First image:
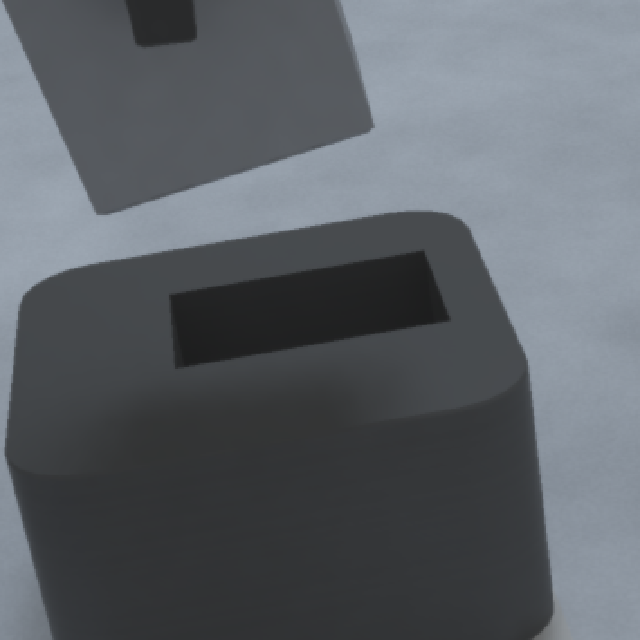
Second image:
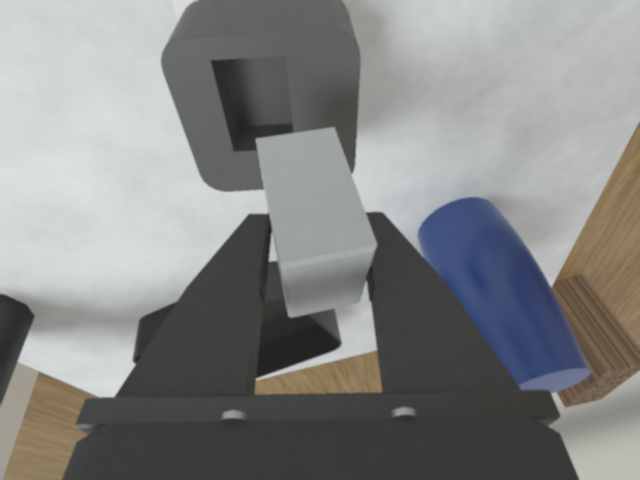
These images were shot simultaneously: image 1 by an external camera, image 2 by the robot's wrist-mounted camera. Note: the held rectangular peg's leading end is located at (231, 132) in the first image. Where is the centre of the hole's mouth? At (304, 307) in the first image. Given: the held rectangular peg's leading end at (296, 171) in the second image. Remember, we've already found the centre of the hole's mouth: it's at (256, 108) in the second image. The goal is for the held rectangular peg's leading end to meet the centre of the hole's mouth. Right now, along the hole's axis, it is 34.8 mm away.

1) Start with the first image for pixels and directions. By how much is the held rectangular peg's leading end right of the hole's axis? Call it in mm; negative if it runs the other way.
-6.3

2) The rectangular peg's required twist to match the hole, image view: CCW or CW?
CCW

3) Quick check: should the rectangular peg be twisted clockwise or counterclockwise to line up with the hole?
counterclockwise

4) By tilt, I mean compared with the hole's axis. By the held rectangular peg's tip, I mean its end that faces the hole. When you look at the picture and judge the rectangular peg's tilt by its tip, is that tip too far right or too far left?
The tip is too far right.

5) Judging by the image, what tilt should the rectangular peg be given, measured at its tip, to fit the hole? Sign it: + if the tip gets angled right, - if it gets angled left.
-9.3°

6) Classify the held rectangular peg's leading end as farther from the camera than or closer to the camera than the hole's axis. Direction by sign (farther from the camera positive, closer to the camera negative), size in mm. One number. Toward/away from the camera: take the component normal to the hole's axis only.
-15.8

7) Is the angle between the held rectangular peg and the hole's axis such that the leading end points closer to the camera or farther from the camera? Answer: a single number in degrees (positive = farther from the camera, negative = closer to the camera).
9.8

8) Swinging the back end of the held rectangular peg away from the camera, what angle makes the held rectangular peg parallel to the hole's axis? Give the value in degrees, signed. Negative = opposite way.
9.8
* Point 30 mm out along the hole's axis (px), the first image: (274, 122)
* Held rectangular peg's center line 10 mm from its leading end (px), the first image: (207, 70)
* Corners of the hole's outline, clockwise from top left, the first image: (169, 294), (424, 250), (450, 320), (174, 369)
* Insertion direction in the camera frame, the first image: [0.13, 0.86, 0.49]
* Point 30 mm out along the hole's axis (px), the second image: (252, 151)
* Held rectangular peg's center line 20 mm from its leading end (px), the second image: (308, 213)
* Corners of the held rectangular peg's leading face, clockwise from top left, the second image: (259, 138), (329, 128), (325, 196), (269, 206)
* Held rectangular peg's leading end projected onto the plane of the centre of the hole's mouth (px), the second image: (295, 120)
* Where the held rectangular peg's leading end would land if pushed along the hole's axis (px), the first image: (271, 356)

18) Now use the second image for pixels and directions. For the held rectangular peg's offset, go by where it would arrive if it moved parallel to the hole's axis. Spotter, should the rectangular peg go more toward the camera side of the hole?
Yes

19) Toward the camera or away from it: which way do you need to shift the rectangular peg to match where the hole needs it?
Toward
